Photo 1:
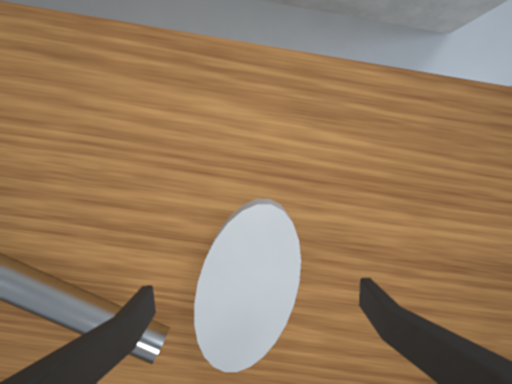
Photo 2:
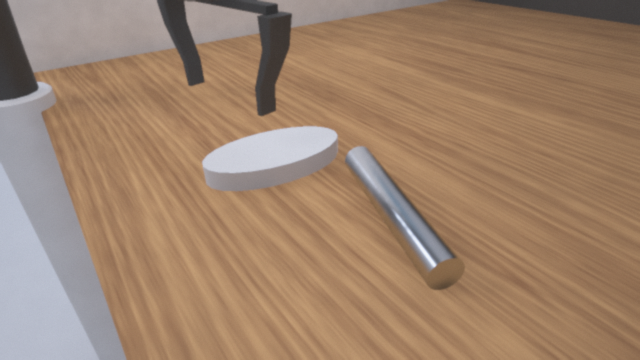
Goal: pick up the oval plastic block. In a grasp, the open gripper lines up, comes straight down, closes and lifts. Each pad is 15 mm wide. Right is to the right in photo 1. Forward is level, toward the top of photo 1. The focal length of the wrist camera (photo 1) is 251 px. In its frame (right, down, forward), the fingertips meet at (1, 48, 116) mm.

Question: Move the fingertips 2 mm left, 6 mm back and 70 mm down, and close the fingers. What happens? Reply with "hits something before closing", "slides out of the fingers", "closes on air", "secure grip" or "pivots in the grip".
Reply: secure grip

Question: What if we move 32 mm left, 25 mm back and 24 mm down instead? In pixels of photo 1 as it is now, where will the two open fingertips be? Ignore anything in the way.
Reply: (117, 315) and (283, 309)

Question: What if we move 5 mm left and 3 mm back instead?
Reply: (144, 306) and (347, 299)

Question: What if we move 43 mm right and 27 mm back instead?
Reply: (247, 349) and (442, 342)

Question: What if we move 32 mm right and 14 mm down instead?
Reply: (226, 282) and (408, 276)
